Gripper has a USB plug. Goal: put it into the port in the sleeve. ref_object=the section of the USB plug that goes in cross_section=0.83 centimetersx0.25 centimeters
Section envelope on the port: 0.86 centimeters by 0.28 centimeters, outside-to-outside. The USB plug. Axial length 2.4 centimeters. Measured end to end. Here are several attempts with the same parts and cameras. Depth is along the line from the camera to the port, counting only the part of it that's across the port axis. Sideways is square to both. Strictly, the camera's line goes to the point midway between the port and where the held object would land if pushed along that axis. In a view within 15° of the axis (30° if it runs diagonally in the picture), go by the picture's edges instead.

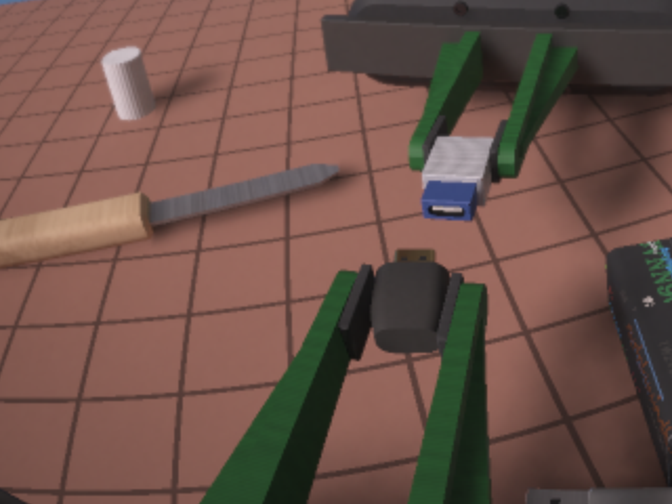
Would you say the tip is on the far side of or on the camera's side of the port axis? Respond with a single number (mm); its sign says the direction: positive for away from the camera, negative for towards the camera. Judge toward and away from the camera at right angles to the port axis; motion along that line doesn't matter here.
-2
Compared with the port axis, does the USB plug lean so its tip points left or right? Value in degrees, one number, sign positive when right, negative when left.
-9
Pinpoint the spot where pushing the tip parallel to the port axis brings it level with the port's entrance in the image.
(434, 199)
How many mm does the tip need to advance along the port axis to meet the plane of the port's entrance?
19 mm

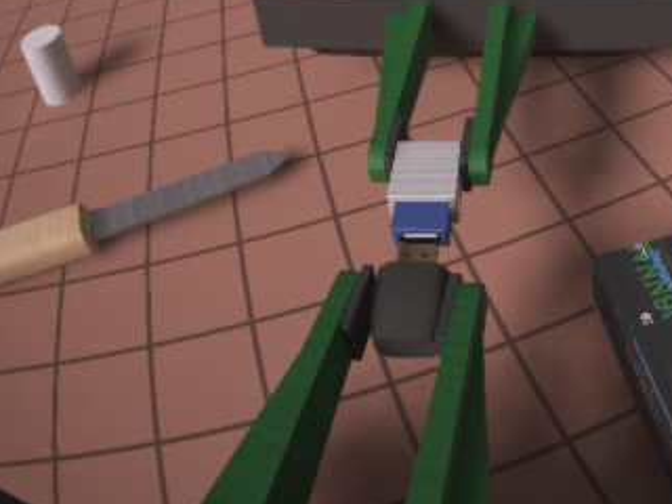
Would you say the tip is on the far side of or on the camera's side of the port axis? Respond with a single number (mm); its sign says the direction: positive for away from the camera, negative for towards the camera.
0
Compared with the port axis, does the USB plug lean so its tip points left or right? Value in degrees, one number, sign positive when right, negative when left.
0
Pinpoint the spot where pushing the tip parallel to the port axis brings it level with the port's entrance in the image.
(419, 238)
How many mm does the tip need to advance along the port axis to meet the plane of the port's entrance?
2 mm

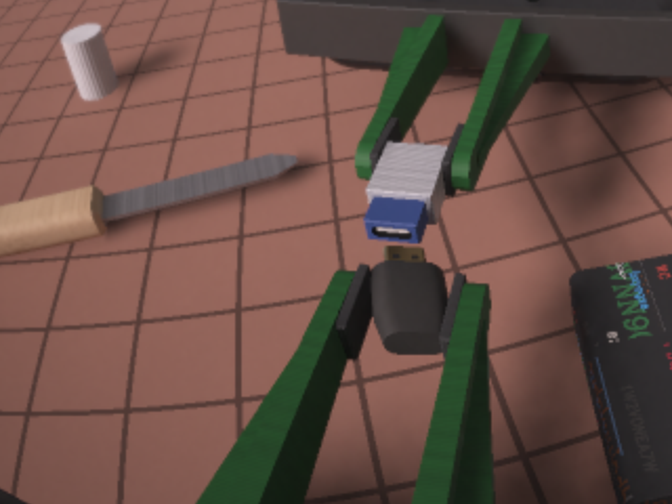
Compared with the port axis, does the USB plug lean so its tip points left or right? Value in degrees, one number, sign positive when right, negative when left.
-17
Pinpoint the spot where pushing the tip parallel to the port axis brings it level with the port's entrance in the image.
(407, 238)
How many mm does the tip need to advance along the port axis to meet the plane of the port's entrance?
3 mm

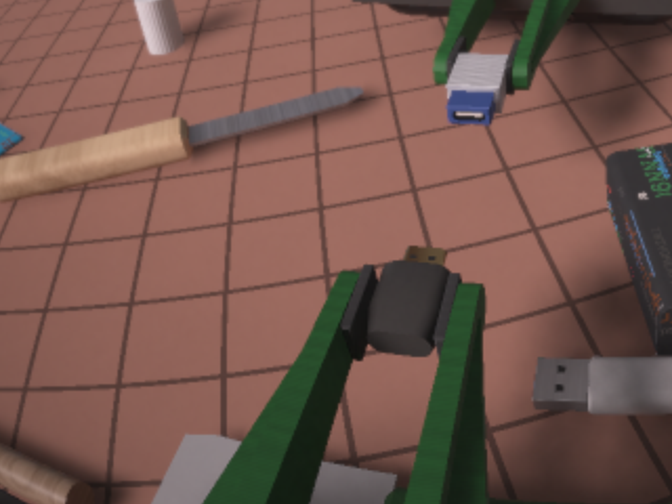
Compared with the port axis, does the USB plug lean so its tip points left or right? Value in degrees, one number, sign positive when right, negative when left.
0
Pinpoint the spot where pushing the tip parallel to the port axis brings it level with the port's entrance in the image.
(468, 116)
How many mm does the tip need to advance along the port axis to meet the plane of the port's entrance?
50 mm

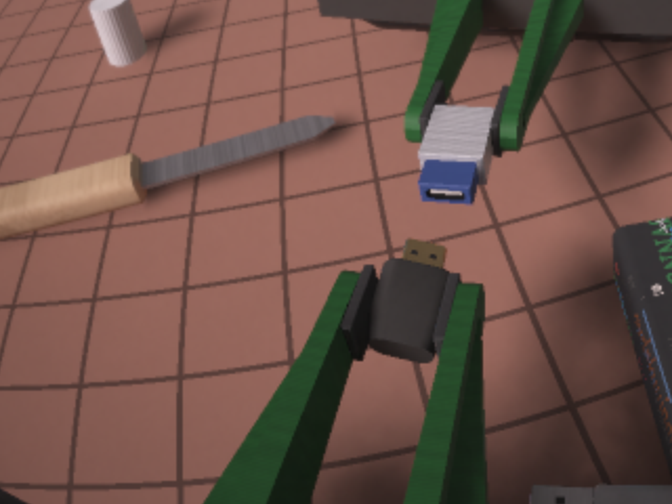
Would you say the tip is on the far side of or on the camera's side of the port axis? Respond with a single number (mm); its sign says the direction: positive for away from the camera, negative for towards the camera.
1
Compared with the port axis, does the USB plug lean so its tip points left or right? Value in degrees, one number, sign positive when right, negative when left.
-1
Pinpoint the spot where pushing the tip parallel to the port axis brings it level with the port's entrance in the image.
(439, 197)
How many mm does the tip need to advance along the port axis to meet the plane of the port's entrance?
14 mm

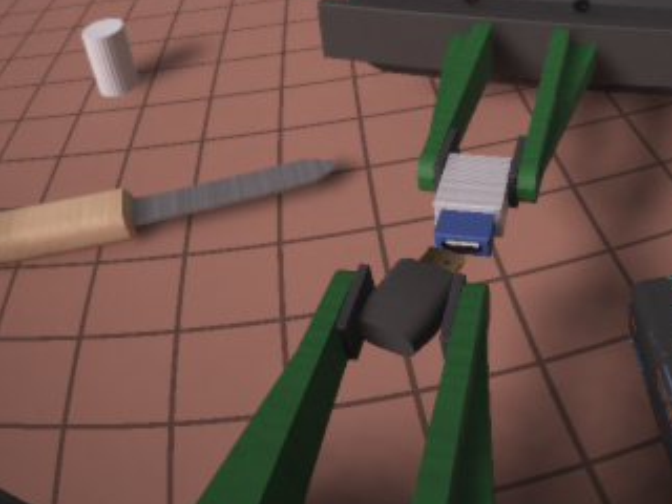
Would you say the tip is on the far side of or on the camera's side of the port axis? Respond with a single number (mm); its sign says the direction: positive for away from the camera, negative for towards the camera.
-1
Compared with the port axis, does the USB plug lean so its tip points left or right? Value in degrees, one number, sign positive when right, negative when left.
16
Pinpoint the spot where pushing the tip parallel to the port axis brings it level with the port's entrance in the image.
(450, 240)
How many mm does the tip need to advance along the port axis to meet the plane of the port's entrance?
4 mm

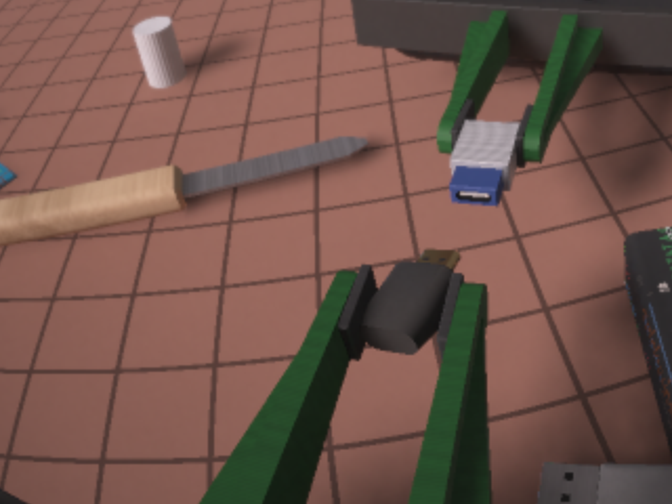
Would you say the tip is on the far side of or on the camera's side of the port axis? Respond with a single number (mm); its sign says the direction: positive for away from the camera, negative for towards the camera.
-7
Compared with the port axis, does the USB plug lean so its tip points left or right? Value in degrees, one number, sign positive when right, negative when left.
10
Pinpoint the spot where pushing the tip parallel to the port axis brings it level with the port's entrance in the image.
(470, 173)
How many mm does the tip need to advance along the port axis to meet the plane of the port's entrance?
27 mm

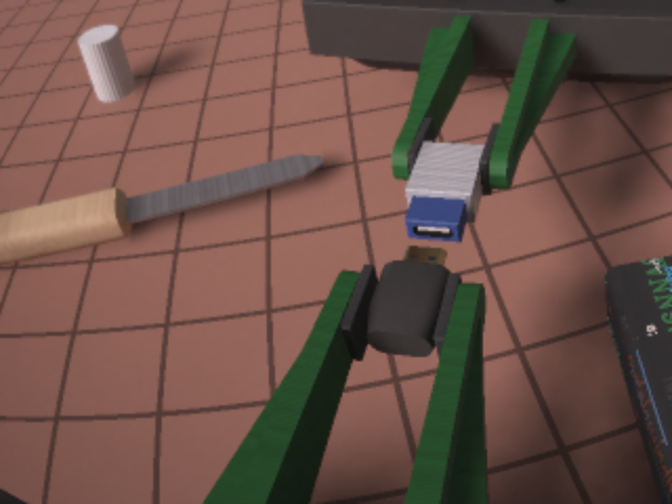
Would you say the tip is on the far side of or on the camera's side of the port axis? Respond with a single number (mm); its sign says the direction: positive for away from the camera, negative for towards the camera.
0
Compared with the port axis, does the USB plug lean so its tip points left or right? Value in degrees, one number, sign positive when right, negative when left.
0
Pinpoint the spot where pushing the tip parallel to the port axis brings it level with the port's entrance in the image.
(432, 232)
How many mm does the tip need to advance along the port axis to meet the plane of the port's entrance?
6 mm
